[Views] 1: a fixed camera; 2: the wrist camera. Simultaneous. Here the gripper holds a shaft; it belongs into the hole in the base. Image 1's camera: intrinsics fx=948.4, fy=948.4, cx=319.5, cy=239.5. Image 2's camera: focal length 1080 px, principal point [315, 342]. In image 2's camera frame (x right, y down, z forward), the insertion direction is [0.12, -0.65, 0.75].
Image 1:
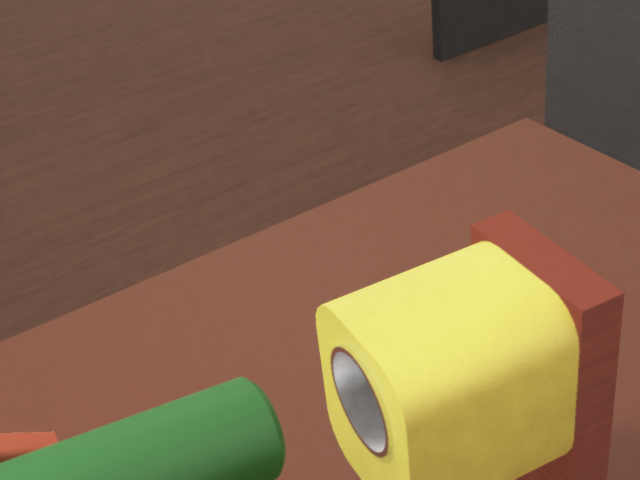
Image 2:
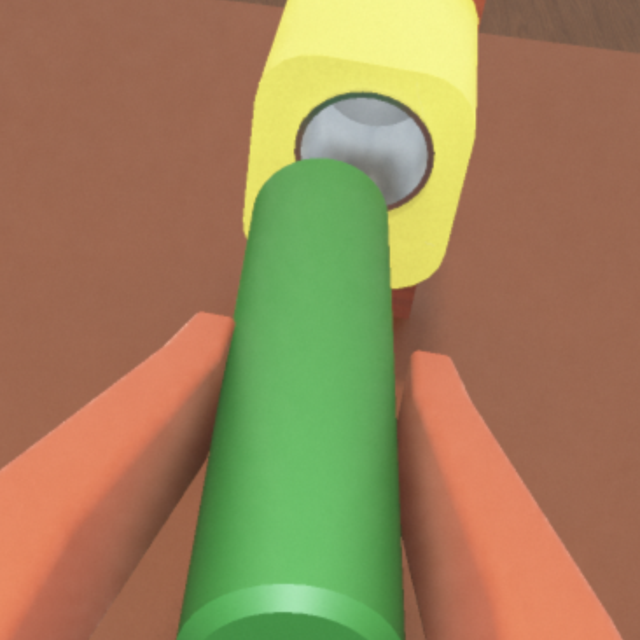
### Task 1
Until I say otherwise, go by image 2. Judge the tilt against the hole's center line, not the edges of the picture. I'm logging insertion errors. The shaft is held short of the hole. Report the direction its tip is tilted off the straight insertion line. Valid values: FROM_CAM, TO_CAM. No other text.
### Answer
FROM_CAM

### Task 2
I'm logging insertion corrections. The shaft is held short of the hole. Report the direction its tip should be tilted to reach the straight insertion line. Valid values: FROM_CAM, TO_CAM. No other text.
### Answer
TO_CAM

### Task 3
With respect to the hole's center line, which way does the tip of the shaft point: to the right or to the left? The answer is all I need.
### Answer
left

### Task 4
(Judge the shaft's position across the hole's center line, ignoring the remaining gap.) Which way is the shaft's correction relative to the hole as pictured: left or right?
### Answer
Right

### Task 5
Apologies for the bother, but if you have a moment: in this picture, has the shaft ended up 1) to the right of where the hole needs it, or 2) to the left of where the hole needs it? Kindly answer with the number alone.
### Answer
2
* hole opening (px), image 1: [358, 401]
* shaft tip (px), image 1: [263, 425]
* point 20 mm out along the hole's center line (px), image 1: [284, 434]
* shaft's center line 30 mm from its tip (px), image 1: [147, 470]
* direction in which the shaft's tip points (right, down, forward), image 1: [0.86, -0.26, 0.44]
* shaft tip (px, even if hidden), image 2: [320, 215]
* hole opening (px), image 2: [363, 155]
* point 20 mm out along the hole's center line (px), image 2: [354, 210]
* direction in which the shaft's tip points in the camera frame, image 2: [0.04, -0.57, 0.82]
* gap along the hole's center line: 22.7 mm
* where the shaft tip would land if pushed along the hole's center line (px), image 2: [333, 153]
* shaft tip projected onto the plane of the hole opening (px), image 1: [346, 389]

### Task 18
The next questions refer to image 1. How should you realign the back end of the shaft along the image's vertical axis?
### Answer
Tilt it down

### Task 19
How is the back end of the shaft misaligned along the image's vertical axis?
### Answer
Tilted up
